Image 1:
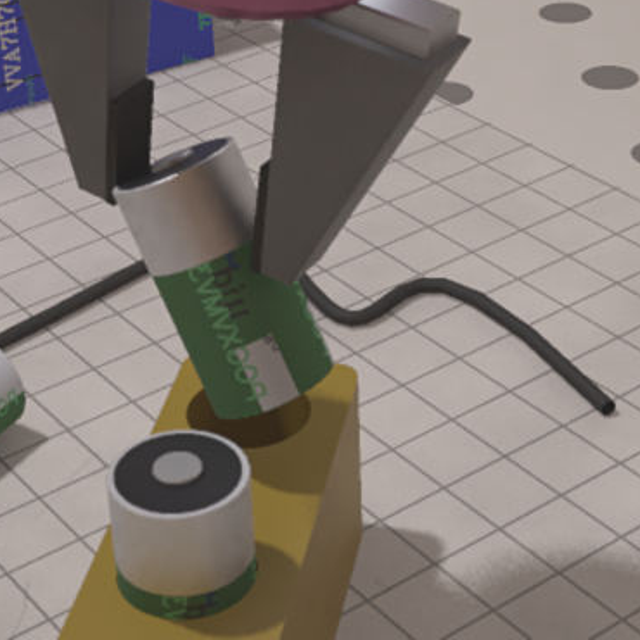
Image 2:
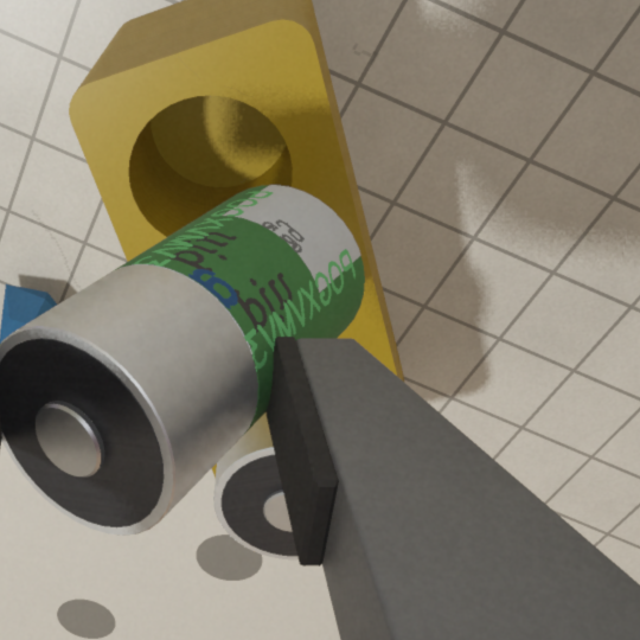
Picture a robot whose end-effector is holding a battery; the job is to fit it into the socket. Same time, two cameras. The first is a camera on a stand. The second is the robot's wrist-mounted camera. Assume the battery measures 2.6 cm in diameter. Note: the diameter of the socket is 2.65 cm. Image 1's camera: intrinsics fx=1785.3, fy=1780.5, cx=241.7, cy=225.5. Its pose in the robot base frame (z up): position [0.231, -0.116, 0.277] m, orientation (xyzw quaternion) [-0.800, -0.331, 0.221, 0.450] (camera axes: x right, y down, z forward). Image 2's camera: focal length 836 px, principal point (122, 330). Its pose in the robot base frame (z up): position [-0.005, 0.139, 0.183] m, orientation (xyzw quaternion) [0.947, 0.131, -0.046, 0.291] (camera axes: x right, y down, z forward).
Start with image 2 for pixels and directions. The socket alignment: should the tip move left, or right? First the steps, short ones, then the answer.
Tip at (282, 268), socket at (209, 176)
Gap along the axis ≈ 14.9 mm
Pushed straight in, it lands at (282, 225)
Its miss has a component of 78.0 px right
Scale that way ≈ 6.18 px/mm
Offset = 78.0 / 6.18 = 12.6 mm
Final answer: Left

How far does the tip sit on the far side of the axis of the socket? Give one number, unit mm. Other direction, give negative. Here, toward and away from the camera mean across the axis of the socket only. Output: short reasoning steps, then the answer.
Image 2: tip at (282, 268), socket at (209, 176)
Image 1: tip at (275, 388), socket at (248, 410)
Let g be the gap along the axis, d the offset away from image 2's camera, and s the offset to the right in image 2
s ≈ 12.6 mm
In image 2 it looks 11.3 mm out along the axis: 0.39 g + 0.92 d - 0.11 s = 11.3
In image 1 it looks 4.1 mm out along the axis: 0.81 g - 0.47 d - 0.35 s = 4.1
Solving: g = 14.9 mm, d = 7.5 mm
Final answer: 7.5

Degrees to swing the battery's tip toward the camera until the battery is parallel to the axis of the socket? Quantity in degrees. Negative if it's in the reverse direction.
2

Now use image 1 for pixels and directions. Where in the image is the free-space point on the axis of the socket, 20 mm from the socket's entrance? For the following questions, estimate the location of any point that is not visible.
(243, 331)

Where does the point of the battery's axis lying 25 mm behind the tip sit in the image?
(224, 277)

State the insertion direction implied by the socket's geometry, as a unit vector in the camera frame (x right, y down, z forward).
[0.05, 0.87, 0.50]

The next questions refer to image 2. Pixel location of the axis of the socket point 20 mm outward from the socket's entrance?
(198, 230)

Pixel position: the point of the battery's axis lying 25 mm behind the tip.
(194, 338)

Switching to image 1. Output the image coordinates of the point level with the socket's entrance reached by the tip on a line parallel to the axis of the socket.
(278, 447)
